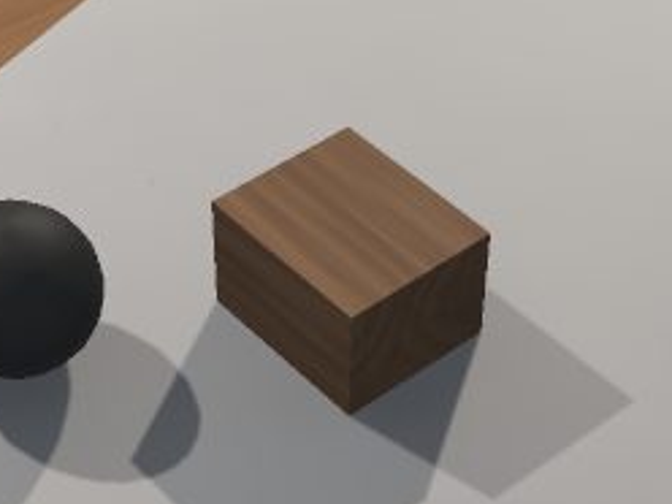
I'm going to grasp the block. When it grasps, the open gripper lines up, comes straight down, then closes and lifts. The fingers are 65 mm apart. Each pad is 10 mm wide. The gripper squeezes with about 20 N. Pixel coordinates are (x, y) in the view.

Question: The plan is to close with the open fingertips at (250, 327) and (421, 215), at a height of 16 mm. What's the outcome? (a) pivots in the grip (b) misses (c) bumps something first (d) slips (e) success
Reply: e
